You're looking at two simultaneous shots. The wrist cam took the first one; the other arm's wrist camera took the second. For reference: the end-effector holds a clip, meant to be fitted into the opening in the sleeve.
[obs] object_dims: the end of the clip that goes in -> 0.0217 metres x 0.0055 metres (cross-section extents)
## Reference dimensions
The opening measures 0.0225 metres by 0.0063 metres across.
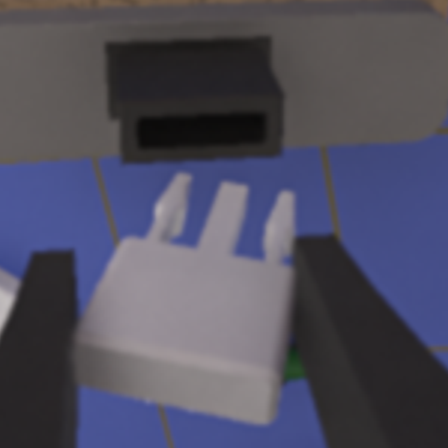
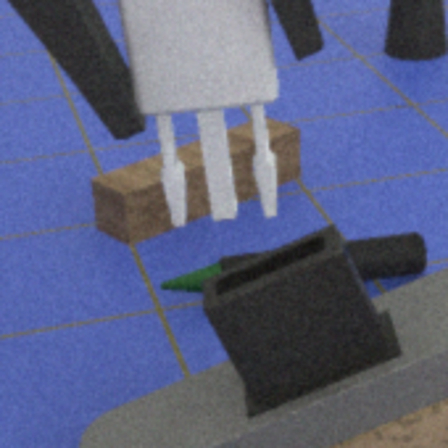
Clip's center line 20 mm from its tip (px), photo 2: (210, 117)
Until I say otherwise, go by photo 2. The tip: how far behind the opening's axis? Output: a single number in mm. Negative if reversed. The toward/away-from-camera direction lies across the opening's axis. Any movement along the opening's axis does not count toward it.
8.4
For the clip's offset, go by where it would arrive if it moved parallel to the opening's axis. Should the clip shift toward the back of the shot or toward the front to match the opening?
Toward the front
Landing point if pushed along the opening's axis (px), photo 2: (246, 255)
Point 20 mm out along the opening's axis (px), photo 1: (216, 187)
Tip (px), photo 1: (234, 197)
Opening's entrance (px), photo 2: (269, 265)
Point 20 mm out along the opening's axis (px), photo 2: (224, 177)
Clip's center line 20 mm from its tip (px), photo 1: (211, 262)
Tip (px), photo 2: (225, 214)
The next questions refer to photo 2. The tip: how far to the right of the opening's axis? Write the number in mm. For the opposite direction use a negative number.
-3.0
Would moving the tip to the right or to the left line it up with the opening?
Right
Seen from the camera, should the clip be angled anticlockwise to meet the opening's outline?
Yes
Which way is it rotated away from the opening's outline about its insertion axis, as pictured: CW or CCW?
CW
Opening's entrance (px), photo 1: (202, 130)
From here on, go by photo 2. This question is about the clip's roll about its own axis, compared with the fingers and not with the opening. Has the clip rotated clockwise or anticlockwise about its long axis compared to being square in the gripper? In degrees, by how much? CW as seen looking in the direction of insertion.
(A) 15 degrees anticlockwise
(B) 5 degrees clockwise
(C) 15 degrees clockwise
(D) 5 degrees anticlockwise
B
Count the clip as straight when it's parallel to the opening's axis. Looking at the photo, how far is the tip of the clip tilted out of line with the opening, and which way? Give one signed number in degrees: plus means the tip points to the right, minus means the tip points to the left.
-17°
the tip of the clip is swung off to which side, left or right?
left
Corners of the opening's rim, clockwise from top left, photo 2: (214, 281), (322, 234), (326, 249), (216, 296)
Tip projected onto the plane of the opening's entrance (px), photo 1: (226, 170)
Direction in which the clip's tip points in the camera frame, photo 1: [0.20, -0.38, 0.90]
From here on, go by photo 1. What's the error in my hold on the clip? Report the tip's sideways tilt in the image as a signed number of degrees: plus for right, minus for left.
17°
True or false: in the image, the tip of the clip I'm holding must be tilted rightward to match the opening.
False
